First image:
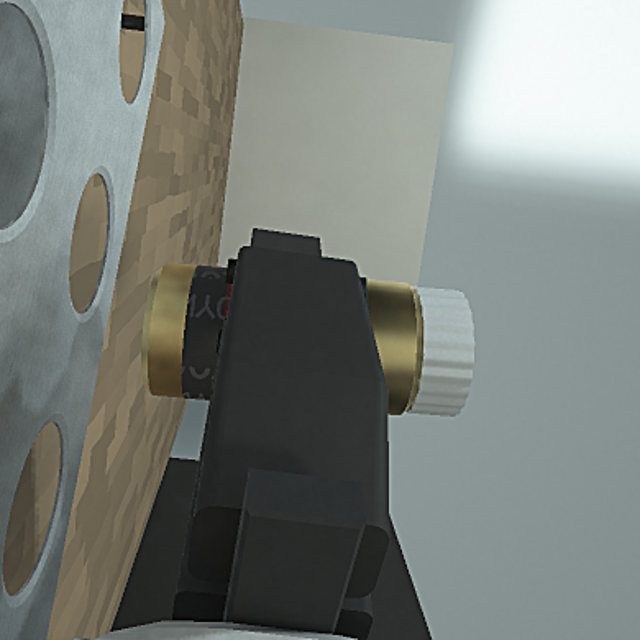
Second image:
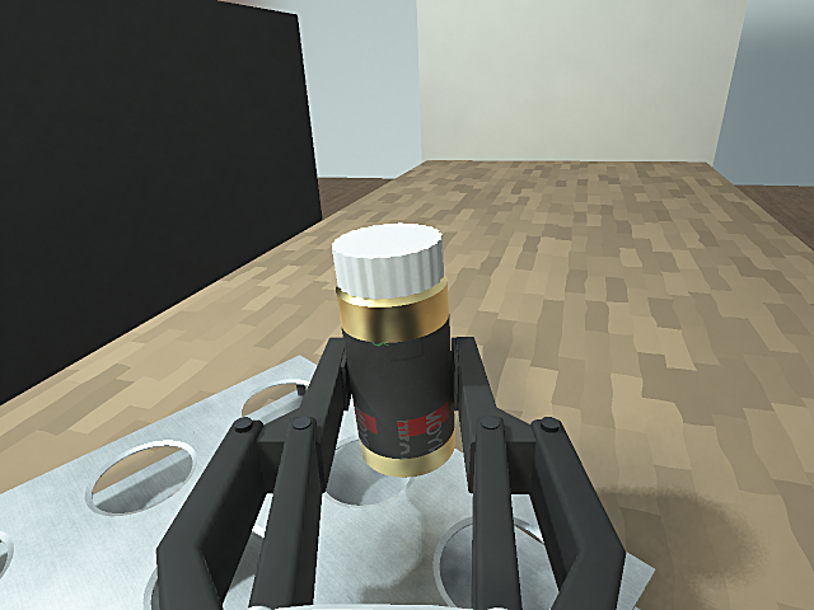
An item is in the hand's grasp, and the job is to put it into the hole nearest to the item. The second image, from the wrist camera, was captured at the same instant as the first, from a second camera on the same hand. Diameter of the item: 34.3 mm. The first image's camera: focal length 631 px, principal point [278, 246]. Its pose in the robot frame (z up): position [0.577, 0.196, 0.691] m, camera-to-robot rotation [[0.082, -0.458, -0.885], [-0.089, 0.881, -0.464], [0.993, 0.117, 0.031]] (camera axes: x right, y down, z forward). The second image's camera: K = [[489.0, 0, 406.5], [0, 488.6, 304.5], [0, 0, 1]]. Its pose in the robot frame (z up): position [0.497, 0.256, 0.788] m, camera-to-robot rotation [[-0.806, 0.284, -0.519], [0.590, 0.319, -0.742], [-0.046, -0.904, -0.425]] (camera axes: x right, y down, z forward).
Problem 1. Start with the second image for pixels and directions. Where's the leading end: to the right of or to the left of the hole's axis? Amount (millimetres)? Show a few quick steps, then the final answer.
Leading end at [408, 446], hole at [366, 467]
Gap along the axis ≈ 17.9 mm
Pushed straight in, it lands at [410, 483]
Its miss has a component of 42.9 px to the right
Scale that way ≈ 2.59 px/mm
Offset = 42.9 / 2.59 = 16.6 mm
=> 16.6 mm right

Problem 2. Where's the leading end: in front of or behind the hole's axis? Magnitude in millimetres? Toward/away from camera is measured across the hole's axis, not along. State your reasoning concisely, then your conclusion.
The second image: leading end at [408, 446], hole at [366, 467]
The first image: leading end at [153, 327], hole at [94, 244]
Let g be the gap along the axis, d the offset away from the second image's camera, and s the offset to the right in the second image
s ≈ 16.6 mm
In the second image it looks 5.1 mm out along the axis: 0.73 g + 0.68 d - 0.04 s = 5.1
In the first image it looks 17.3 mm out along the axis: 0.97 g + 0.21 d + 0.14 s = 17.3
Solving: g = 17.7 mm, d = -10.5 mm
=> 10.5 mm in front

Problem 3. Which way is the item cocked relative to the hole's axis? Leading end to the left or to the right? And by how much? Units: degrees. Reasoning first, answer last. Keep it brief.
Leading end at [408, 446]
50 mm back along its center line: [395, 324]
If it were straight, that would be at [401, 324]
The difference has a component of 5.8 px to the left
At about 3.13 px/mm, that's 5.8 / 3.13 = 1.9 mm
Its tail end leans asin(1.9 / 50) = 2° that way, so its leading end points to the right
=> 2° right
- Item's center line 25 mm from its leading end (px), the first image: [249, 335]
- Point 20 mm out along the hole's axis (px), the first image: [171, 253]
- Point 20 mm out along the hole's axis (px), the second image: [362, 427]
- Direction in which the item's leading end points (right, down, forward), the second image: [0.08, 0.90, 0.43]
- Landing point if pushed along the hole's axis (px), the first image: [85, 319]

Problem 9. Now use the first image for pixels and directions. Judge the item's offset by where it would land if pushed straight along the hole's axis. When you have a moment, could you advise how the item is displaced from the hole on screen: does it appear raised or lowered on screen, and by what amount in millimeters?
Lowered, 19.8 mm
